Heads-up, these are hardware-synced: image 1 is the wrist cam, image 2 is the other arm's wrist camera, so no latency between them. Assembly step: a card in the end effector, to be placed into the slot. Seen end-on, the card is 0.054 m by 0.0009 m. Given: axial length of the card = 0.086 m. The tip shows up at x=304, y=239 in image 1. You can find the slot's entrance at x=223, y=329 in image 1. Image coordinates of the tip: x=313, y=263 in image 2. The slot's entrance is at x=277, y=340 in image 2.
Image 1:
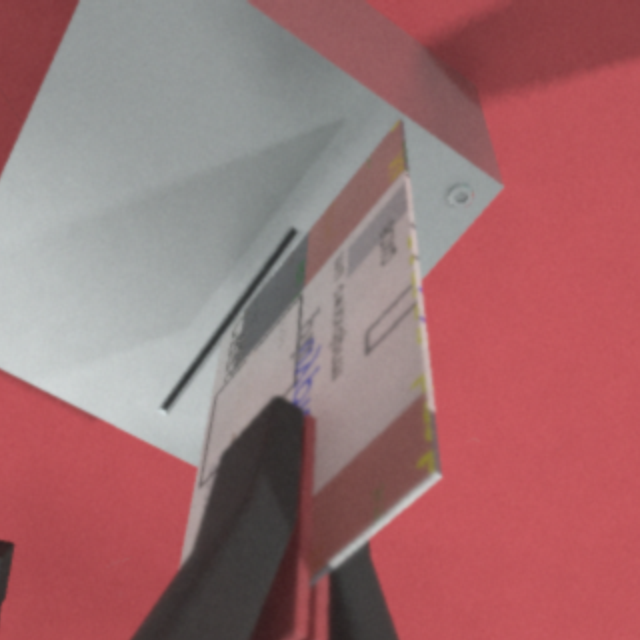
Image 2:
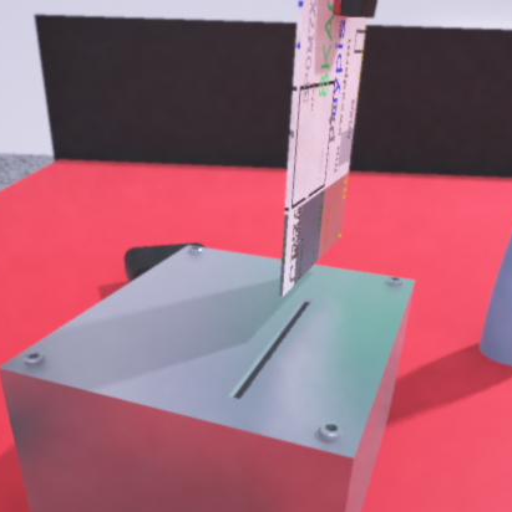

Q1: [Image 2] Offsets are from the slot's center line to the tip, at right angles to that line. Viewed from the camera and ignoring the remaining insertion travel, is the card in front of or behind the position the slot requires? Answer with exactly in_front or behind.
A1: behind
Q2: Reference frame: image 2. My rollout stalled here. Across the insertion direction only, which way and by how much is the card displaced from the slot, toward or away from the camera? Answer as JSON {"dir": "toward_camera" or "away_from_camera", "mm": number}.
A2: {"dir": "away_from_camera", "mm": 30.3}
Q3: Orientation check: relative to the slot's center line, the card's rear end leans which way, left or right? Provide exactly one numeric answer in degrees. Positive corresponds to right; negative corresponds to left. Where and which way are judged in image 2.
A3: 0
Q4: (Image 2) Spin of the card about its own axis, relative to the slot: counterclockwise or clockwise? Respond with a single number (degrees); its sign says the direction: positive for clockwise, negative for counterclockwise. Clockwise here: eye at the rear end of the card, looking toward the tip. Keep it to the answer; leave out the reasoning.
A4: 2
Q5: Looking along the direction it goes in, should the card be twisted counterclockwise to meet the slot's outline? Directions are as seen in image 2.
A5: Yes.
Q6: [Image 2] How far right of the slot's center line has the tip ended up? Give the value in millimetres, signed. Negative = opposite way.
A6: 7.8
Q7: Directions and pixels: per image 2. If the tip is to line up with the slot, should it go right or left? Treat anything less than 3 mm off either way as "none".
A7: left
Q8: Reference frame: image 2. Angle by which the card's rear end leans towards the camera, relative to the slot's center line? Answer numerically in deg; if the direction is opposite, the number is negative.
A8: 0
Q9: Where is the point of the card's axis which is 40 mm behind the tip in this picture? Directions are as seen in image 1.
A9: x=293, y=370
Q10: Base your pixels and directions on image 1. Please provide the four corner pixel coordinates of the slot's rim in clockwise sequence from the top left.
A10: x=289, y=233, x=295, y=237, x=167, y=410, x=161, y=408
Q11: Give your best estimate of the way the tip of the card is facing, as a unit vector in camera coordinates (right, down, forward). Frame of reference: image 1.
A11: [0.06, -0.68, 0.73]
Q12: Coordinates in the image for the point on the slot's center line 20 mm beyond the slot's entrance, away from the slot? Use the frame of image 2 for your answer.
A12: x=282, y=261
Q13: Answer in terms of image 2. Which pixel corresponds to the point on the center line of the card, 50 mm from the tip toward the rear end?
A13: x=333, y=58
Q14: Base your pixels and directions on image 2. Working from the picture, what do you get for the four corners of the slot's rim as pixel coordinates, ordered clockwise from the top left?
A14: x=304, y=300, x=309, y=301, x=240, y=394, x=234, y=393
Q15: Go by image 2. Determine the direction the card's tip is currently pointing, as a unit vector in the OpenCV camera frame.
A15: [-0.03, 0.86, 0.51]
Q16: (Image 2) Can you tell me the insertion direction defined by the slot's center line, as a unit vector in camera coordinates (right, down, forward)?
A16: [-0.03, 0.86, 0.51]
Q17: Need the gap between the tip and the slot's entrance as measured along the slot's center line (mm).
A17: 9.5 mm
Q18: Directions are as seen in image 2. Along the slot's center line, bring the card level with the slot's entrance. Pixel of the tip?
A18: x=310, y=294
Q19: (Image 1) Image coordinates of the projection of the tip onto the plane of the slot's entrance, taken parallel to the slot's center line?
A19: x=306, y=215
